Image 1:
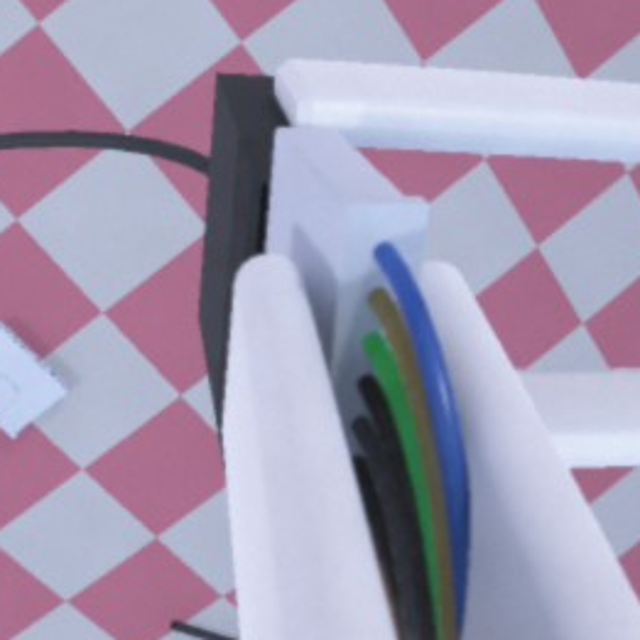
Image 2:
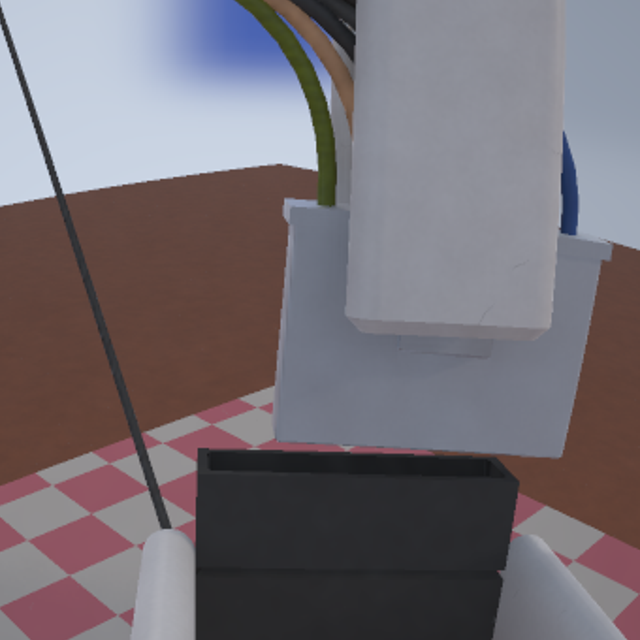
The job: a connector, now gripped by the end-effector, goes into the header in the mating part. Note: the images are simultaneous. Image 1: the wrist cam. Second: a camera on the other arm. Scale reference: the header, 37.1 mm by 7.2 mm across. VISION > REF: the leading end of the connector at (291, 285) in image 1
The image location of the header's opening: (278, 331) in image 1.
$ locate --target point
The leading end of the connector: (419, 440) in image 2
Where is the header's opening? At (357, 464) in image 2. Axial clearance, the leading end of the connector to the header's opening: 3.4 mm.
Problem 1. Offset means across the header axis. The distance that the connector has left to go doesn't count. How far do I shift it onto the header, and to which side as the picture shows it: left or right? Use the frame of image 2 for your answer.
7.4 mm to the left
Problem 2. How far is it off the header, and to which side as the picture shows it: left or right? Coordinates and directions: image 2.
7.4 mm to the right
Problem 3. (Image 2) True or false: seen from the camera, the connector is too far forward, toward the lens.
False
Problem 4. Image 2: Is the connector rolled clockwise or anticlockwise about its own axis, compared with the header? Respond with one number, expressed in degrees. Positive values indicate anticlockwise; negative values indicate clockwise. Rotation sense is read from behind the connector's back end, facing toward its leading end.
0
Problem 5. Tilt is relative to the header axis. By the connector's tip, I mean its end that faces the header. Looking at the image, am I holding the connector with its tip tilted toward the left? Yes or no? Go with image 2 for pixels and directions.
Yes
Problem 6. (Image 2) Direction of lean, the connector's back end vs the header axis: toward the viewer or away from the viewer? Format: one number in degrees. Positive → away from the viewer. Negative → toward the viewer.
-5
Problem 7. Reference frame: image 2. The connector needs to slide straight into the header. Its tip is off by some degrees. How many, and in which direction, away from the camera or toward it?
5 degrees, away from the camera.
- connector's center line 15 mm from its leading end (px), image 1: (327, 343)
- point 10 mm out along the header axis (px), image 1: (290, 372)
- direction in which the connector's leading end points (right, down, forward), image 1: [-0.17, -0.33, 0.93]
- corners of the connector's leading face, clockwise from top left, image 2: (270, 422), (544, 438), (562, 459), (275, 443)
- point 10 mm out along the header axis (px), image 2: (364, 386)
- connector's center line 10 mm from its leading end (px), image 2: (431, 363)
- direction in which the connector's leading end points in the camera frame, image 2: [-0.07, 0.90, 0.43]
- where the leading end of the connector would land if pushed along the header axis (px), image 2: (416, 466)
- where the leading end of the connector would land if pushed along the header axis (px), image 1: (286, 273)
